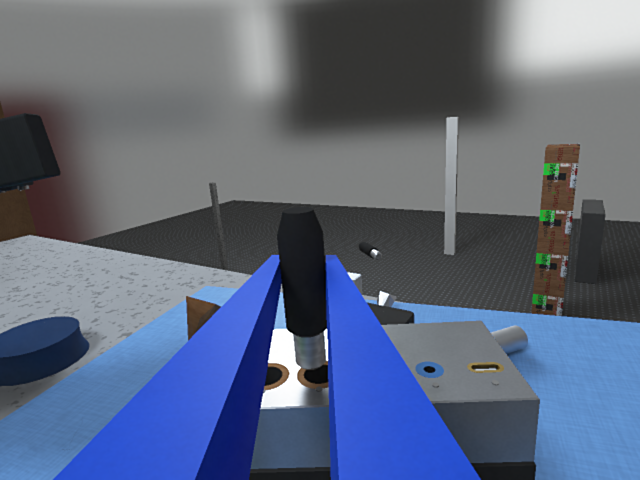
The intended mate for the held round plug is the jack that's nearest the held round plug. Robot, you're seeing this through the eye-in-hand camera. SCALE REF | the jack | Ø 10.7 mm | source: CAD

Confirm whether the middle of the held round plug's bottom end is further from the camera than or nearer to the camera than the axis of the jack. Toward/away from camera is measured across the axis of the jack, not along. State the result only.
further
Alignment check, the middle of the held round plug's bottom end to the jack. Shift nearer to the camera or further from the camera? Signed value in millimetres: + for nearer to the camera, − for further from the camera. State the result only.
+1.0
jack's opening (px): [319, 373]
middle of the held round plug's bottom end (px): [311, 363]
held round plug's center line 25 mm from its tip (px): [305, 292]
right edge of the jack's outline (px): [336, 372]
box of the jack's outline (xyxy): [303, 364, 336, 384]
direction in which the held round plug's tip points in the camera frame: [0.07, 0.96, 0.28]
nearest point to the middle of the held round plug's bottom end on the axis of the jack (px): [319, 364]
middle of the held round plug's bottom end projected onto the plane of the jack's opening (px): [311, 372]
